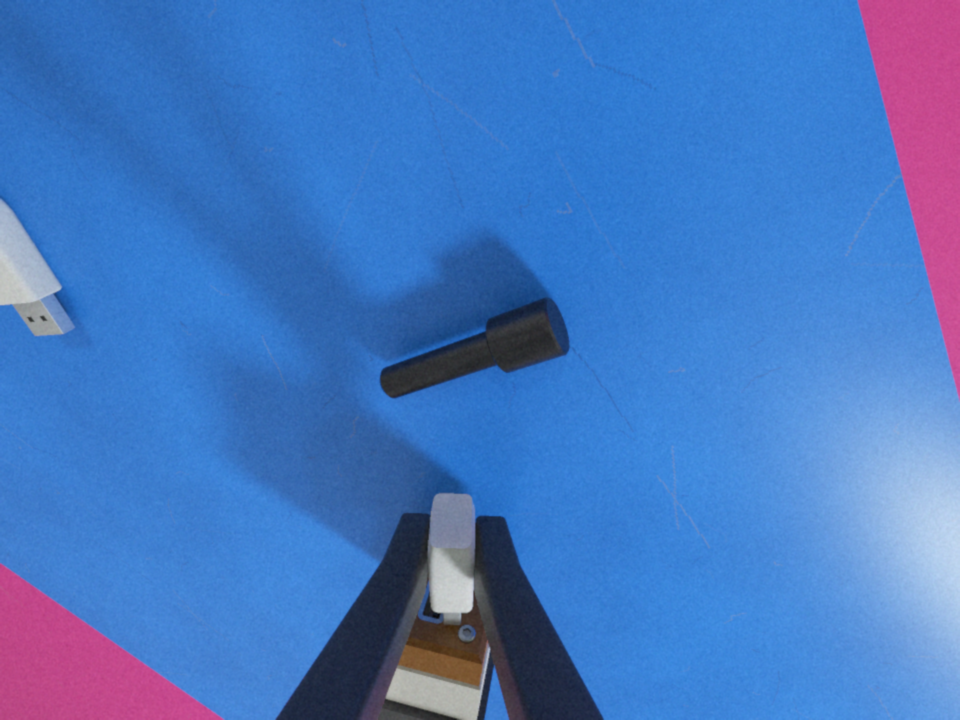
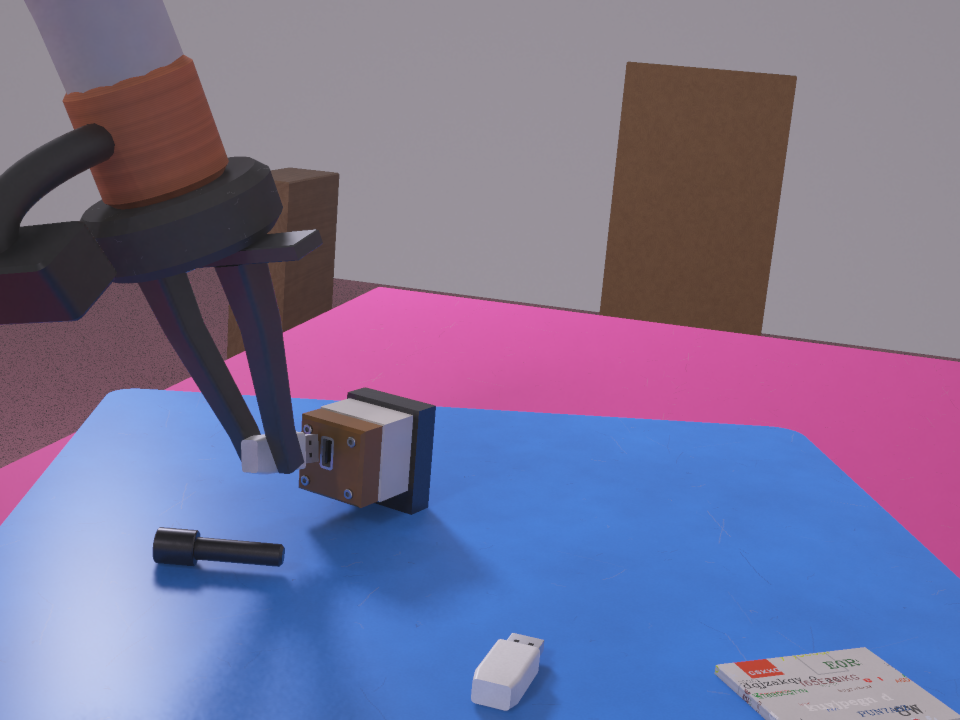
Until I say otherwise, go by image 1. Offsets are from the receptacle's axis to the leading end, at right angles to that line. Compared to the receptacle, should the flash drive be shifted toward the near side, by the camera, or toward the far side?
Toward the far side, 3 mm.
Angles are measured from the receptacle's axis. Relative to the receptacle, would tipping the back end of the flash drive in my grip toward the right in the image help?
Yes
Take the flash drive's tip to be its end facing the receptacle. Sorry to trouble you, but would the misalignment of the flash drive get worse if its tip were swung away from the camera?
Yes
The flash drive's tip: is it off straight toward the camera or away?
Away, by 7°.
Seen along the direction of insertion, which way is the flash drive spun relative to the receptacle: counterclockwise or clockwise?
It's spun counterclockwise.
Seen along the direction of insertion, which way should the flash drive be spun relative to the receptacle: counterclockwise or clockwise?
It should be spun clockwise.
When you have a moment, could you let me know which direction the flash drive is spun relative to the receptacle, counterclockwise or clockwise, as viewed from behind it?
Counterclockwise
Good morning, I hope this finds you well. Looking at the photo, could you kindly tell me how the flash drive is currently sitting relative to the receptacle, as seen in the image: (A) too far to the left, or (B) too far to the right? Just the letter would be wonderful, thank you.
B
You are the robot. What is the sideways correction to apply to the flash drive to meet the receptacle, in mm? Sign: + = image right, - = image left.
-5 mm
